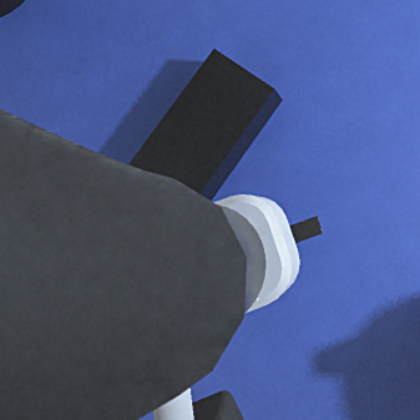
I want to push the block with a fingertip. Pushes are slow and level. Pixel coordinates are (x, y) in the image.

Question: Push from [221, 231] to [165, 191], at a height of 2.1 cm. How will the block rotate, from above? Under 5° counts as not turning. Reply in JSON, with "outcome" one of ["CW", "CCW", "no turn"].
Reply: {"outcome": "CW"}
